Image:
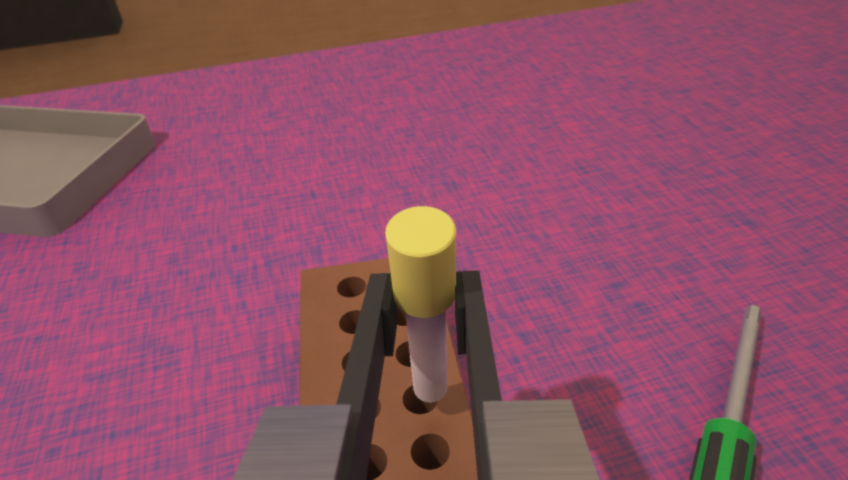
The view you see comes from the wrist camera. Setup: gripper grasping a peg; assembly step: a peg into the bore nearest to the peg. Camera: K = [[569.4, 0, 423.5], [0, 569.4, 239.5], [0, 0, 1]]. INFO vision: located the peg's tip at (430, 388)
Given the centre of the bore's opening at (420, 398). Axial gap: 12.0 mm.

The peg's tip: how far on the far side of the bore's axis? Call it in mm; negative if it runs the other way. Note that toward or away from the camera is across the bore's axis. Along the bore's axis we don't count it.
-4.7
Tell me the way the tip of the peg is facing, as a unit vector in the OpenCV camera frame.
[0.04, 0.69, 0.73]
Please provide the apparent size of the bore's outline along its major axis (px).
36
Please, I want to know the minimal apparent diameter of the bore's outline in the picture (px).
31
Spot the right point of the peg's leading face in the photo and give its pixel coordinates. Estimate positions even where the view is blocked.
(443, 387)
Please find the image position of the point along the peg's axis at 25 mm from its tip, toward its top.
(428, 347)
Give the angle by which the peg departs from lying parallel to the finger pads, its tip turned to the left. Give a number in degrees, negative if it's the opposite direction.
0
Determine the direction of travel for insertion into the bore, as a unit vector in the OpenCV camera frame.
[0.04, 0.77, 0.64]
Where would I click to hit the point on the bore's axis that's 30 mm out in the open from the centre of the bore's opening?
(416, 343)
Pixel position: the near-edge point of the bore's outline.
(421, 414)
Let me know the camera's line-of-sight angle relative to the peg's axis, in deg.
29
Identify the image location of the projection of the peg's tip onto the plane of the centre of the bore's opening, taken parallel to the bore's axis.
(431, 409)
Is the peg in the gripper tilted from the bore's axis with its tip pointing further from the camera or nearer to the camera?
further
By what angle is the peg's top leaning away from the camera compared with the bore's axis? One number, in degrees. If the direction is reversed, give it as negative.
-7
